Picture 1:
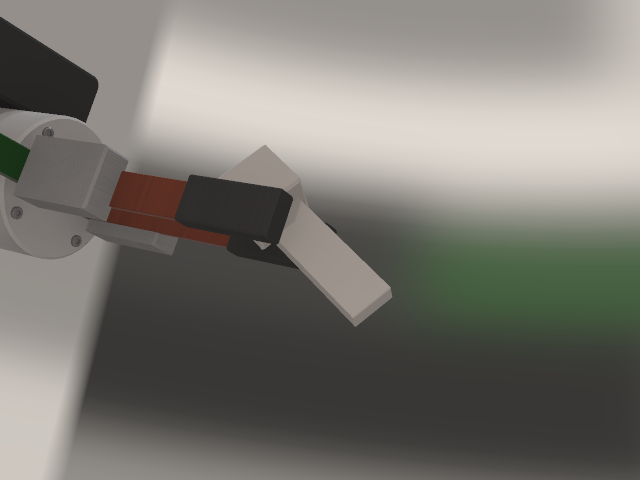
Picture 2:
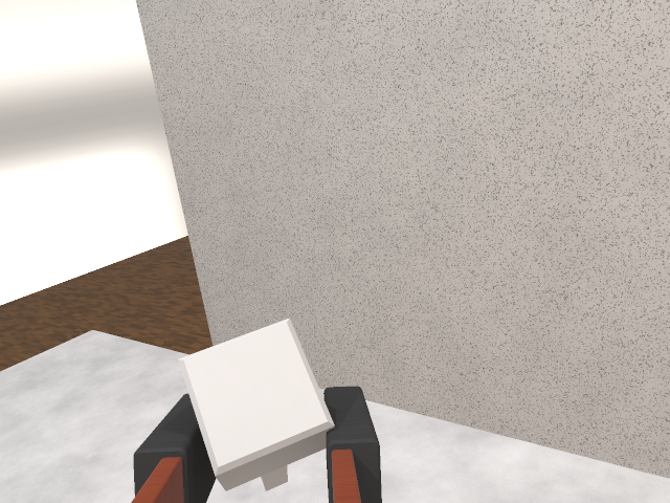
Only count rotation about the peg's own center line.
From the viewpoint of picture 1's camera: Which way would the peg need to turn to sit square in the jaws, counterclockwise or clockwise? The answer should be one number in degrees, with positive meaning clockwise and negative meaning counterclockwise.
-20

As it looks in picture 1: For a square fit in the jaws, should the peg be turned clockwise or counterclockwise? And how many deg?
20° counterclockwise

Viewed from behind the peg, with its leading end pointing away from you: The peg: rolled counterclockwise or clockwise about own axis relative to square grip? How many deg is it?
20° counterclockwise

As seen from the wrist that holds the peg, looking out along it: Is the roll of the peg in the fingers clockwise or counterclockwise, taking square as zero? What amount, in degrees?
20° counterclockwise
